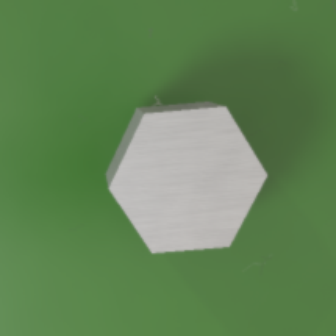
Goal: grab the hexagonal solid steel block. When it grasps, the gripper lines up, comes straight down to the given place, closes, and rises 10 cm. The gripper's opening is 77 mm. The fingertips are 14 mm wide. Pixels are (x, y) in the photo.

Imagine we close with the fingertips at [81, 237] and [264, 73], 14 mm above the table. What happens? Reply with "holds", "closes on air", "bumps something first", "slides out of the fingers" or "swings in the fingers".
holds
